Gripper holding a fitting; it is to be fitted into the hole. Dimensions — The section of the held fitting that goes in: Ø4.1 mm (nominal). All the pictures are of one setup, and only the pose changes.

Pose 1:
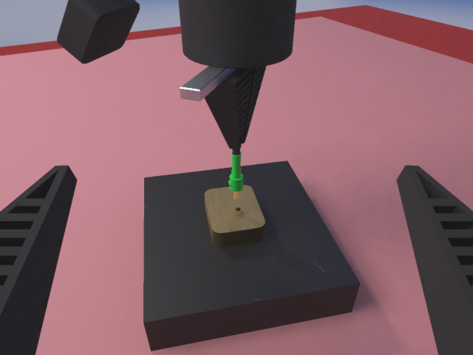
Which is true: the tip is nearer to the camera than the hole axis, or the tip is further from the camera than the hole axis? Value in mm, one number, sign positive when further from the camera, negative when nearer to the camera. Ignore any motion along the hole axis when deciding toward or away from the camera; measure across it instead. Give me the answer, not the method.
1.6
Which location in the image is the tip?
(236, 197)
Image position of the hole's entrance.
(238, 209)
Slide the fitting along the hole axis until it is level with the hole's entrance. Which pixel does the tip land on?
(236, 208)
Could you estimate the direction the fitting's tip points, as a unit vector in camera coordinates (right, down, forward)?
[0.00, 0.82, 0.58]

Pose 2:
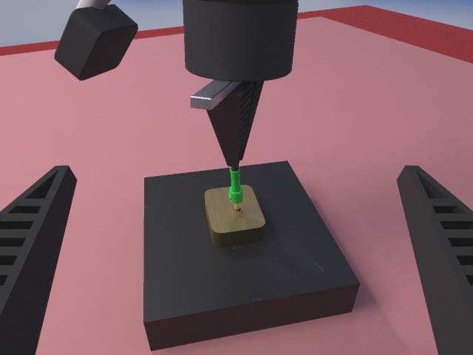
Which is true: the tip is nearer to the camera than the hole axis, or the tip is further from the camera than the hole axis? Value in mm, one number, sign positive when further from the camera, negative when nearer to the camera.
0.8
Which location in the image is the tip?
(237, 208)
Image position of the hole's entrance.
(238, 209)
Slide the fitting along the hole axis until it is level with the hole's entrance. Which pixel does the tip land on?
(237, 208)
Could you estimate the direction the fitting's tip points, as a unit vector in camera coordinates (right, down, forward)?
[0.04, 0.75, 0.66]

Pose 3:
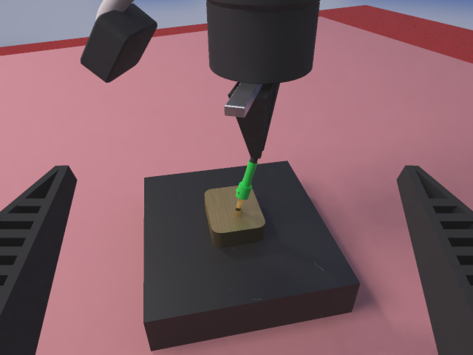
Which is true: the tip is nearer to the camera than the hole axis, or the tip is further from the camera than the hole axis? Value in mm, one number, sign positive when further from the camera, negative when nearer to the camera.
1.4
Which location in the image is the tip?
(238, 207)
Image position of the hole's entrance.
(238, 209)
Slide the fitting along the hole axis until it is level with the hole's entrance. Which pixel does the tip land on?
(238, 208)
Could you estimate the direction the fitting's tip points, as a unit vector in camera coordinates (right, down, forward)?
[-0.27, 0.87, 0.42]

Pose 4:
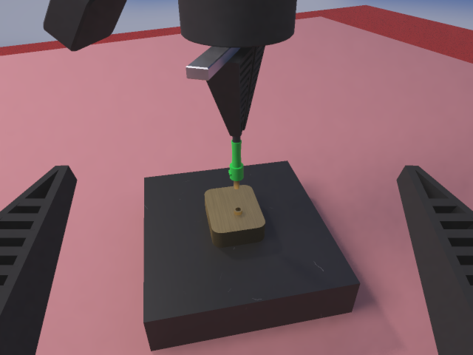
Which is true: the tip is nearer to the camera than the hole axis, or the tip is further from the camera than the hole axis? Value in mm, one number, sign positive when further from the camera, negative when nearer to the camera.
-0.2
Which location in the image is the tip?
(236, 187)
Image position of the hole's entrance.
(238, 209)
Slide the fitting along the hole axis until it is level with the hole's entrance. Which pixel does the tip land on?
(236, 209)
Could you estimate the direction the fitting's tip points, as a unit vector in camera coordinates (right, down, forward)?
[0.00, 0.82, 0.58]

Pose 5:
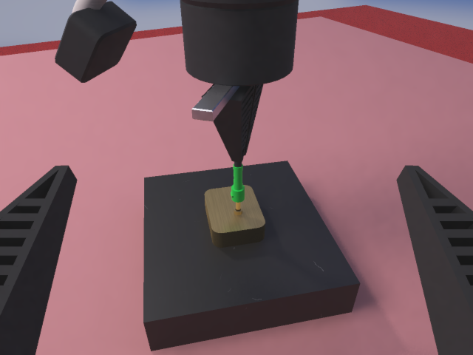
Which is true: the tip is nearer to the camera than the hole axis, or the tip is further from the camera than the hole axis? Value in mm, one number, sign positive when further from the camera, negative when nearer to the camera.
0.0
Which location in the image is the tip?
(238, 208)
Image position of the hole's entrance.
(238, 209)
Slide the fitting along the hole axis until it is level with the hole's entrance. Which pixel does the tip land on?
(238, 209)
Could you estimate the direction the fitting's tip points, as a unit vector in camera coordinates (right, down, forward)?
[0.00, 0.82, 0.58]

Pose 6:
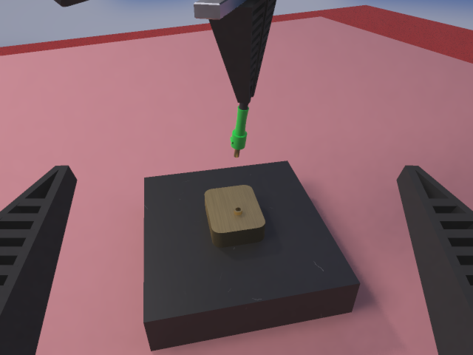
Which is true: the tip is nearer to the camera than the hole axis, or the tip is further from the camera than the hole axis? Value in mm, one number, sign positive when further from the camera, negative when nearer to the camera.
0.4
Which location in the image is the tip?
(236, 156)
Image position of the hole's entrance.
(238, 209)
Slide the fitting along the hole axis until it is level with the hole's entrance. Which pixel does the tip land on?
(236, 209)
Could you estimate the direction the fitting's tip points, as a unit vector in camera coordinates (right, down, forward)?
[-0.11, 0.72, 0.69]

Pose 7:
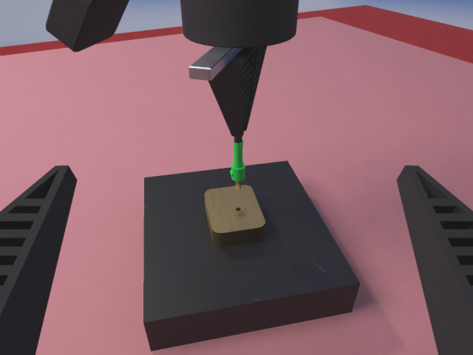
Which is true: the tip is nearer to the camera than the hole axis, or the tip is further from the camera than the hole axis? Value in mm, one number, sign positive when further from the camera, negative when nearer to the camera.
-0.1
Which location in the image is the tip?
(238, 188)
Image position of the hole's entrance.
(238, 209)
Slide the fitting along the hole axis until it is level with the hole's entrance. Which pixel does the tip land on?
(238, 209)
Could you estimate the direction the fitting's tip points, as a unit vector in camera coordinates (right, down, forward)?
[0.01, 0.82, 0.57]
